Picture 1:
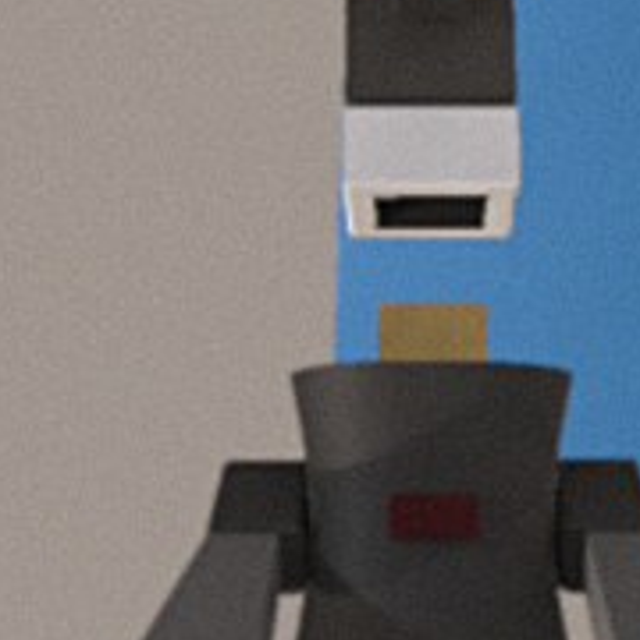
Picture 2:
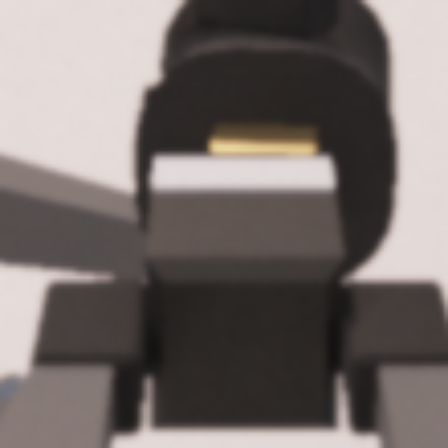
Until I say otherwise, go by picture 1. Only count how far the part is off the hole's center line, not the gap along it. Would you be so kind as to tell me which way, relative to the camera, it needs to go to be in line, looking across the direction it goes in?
Toward the camera
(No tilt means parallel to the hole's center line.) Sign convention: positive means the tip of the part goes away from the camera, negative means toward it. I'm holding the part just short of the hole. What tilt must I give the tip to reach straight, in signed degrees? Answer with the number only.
4
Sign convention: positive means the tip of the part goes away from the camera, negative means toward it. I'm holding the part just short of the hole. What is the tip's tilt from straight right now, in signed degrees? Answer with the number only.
-4
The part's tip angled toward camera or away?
toward
